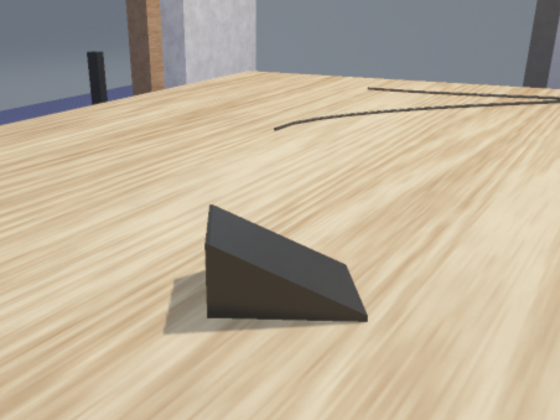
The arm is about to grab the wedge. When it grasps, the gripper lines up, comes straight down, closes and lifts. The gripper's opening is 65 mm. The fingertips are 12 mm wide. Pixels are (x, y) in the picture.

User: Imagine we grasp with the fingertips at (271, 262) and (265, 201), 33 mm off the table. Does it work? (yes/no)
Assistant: no
